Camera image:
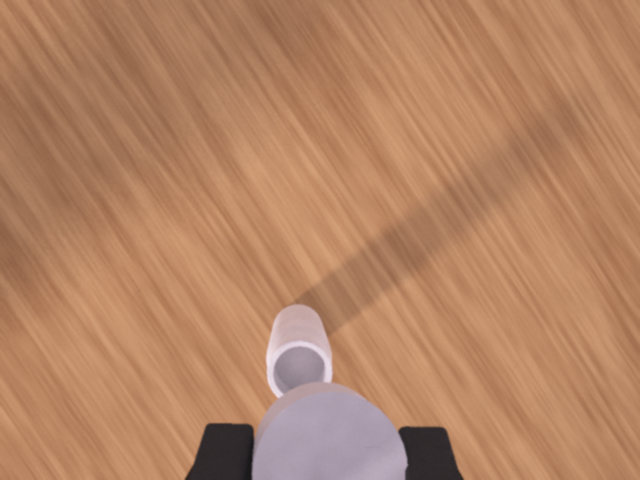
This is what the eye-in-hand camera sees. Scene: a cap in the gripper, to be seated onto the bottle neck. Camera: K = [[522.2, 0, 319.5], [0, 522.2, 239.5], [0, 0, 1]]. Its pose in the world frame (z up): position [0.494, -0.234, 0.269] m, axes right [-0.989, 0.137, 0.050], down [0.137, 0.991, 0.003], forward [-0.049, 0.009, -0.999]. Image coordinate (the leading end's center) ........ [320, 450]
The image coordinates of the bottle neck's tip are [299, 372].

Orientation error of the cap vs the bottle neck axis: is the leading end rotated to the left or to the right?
left

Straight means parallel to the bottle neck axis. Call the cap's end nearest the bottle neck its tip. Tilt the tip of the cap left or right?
Right

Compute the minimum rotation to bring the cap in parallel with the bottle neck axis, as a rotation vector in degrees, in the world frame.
[-8, 5, 0]

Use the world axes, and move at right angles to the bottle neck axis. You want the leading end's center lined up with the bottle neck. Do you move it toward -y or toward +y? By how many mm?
+y, 2.4 mm

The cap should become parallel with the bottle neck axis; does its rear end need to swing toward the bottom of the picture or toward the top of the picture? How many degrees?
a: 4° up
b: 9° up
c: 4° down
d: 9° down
d

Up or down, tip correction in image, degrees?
Up 9°

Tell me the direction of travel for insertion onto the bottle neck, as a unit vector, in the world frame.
[0.00, 0.00, -1.00]

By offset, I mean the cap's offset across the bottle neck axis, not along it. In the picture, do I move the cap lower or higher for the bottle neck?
Move it lower in the picture.

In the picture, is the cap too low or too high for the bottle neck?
It's too high in the picture.
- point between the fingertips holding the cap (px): [325, 446]
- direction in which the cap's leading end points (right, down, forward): [-0.11, 0.15, 0.98]
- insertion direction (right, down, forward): [-0.05, 0.00, 1.00]
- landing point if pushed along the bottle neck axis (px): [309, 364]
